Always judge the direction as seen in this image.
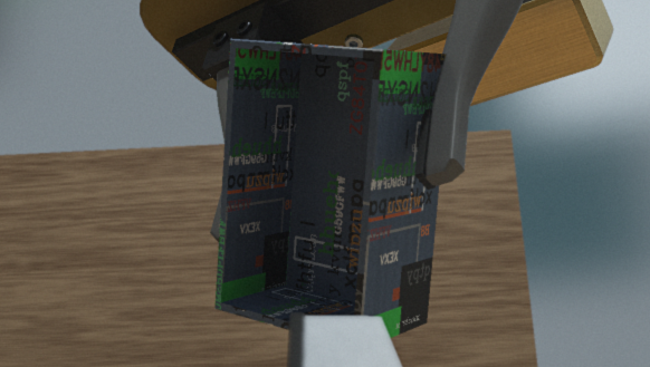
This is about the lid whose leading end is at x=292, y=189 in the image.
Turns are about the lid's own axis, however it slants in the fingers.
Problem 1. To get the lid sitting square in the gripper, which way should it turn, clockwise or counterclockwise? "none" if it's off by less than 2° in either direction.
counterclockwise
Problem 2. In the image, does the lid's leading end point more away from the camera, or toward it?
toward
